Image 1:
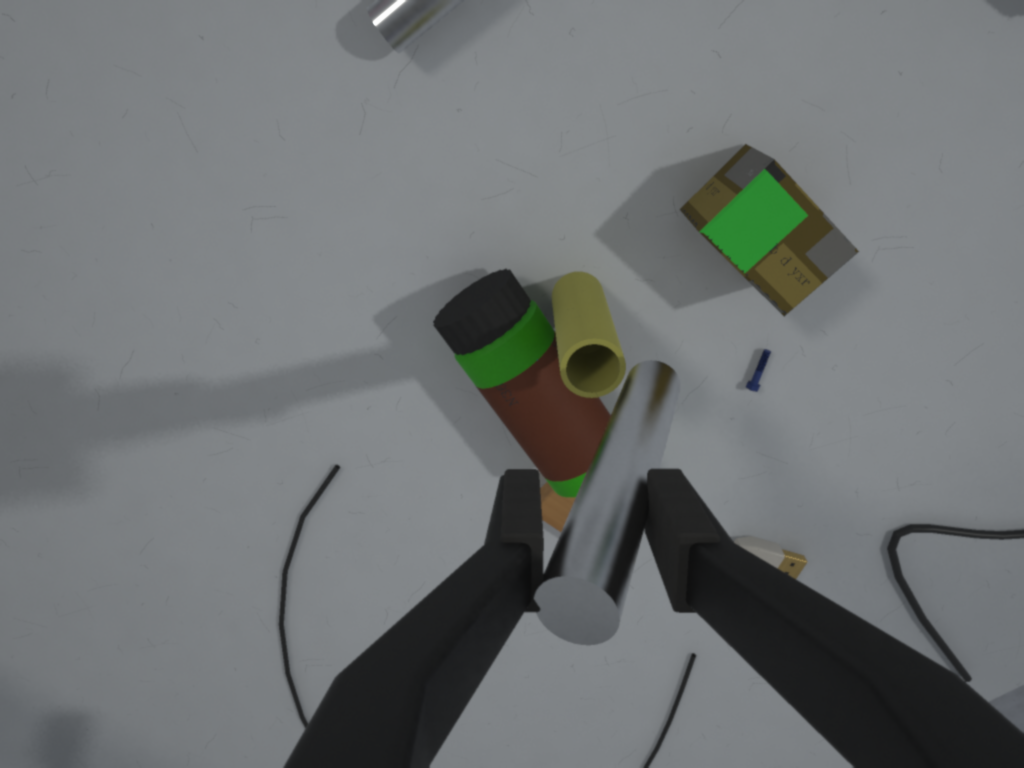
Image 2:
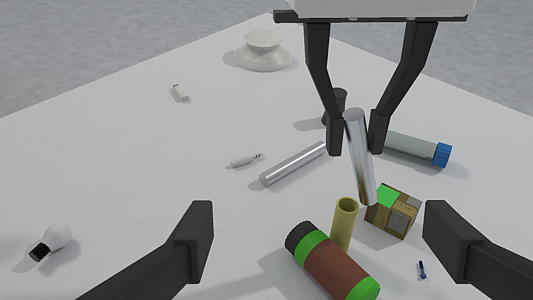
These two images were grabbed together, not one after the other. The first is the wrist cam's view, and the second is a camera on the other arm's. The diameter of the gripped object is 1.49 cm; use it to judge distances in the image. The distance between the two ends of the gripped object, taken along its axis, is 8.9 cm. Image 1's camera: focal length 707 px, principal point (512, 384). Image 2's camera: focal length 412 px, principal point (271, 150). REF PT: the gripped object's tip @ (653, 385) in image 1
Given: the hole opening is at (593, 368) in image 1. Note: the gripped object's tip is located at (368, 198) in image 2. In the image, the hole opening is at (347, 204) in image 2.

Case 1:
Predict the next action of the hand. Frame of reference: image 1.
Swing the gripped object's tail end 17 degrees to the right and 6 degrees further from the camera, pivoting on its tip. Move the gripped object 14.7 mm to the left and 6.2 mm nearer to the camera. Then push it straight in.
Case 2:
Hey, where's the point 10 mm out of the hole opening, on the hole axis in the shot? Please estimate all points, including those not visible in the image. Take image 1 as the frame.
(596, 384)
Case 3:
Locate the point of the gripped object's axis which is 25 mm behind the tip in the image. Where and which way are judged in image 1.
(638, 429)
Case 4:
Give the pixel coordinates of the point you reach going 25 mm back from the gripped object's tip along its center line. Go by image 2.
(364, 177)
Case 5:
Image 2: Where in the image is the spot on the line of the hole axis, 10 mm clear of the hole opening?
(349, 196)
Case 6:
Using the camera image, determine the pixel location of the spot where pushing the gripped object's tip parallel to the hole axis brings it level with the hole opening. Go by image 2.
(366, 204)
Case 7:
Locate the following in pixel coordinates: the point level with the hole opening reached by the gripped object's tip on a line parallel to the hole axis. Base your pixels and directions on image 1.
(648, 372)
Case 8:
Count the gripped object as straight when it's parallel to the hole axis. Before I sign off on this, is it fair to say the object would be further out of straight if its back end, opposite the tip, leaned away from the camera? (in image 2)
No
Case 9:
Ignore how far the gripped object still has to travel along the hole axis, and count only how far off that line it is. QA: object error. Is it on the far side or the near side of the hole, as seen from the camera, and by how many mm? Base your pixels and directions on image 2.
Far side, 5.5 mm
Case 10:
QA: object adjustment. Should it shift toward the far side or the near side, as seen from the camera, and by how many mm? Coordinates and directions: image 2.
Near side, 5.5 mm
